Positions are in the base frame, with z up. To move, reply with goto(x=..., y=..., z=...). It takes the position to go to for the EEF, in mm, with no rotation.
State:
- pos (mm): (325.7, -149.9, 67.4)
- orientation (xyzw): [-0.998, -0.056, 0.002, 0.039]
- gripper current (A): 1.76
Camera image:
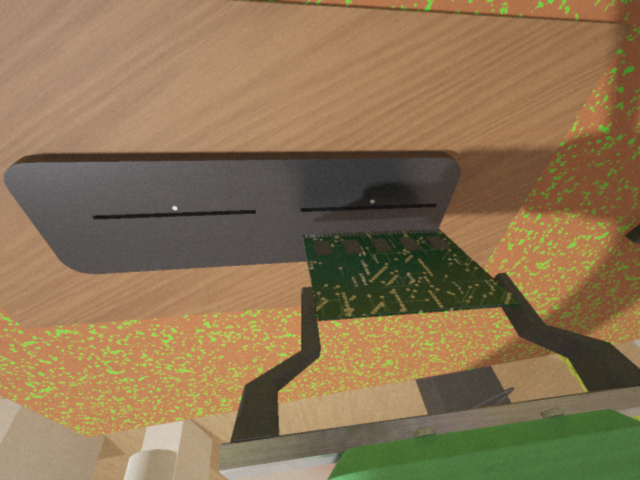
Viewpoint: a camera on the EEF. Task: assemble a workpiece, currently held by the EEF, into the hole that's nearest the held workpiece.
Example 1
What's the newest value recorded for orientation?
[-0.998, -0.056, 0.002, 0.039]
